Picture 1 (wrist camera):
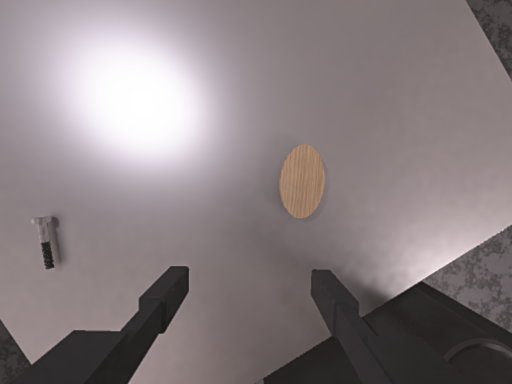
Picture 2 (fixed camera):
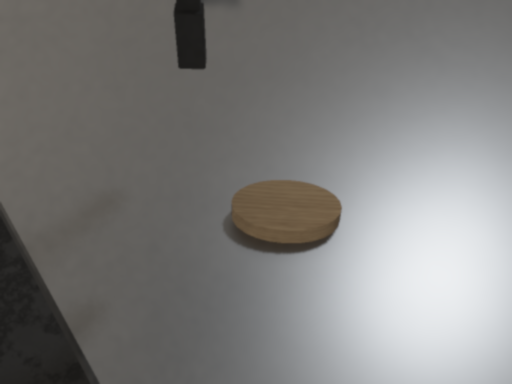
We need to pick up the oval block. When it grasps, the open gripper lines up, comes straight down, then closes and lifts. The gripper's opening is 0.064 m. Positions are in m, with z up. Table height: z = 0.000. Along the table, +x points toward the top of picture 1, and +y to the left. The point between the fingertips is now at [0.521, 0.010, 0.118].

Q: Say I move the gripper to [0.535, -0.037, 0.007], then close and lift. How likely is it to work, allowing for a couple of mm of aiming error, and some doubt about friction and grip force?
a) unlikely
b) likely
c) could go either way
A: a

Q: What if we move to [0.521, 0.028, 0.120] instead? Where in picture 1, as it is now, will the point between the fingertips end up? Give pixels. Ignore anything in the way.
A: [215, 283]

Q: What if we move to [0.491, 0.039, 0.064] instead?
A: [212, 293]

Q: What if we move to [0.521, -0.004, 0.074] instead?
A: [271, 256]

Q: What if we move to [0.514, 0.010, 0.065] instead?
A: [251, 261]

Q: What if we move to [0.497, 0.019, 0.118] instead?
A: [234, 326]

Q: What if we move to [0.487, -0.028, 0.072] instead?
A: [304, 302]

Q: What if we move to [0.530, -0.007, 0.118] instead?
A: [283, 263]

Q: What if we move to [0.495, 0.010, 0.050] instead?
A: [251, 279]
